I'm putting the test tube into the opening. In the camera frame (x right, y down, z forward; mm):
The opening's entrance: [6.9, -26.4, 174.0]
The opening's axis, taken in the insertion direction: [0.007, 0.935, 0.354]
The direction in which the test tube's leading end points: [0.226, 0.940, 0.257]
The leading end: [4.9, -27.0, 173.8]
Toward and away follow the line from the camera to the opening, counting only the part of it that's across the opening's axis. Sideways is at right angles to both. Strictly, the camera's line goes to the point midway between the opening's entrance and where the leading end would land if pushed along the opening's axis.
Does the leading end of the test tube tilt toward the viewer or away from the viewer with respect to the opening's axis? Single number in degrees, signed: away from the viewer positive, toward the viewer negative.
-5.0
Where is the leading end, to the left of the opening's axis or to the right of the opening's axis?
Left
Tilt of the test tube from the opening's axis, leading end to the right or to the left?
Right
